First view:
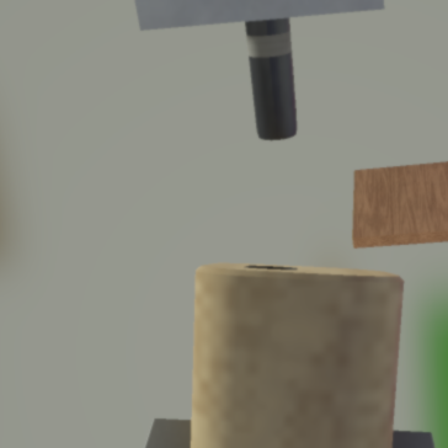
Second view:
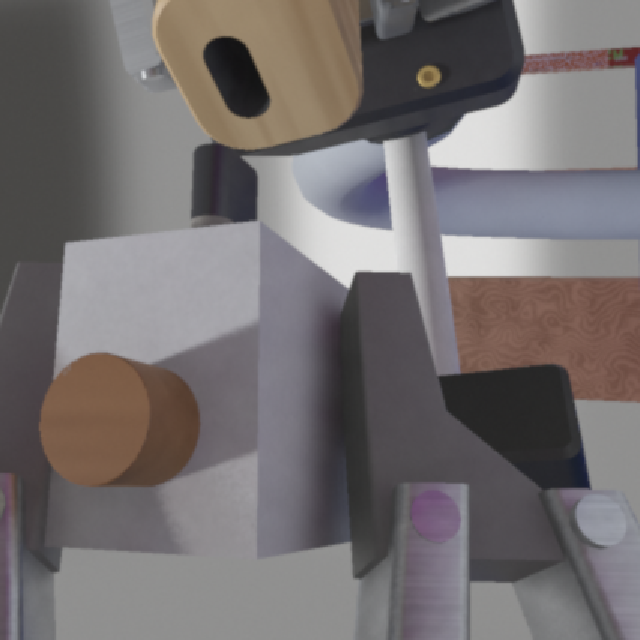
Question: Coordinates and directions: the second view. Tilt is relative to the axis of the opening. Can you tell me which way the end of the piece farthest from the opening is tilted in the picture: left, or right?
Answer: Right

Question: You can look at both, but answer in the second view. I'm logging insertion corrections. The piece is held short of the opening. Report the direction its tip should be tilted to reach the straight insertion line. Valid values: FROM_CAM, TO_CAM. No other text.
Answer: FROM_CAM

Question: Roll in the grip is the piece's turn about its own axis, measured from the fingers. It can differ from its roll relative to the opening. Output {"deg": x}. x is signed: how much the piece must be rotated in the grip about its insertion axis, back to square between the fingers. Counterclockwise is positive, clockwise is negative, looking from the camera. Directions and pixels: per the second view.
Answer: {"deg": -25}
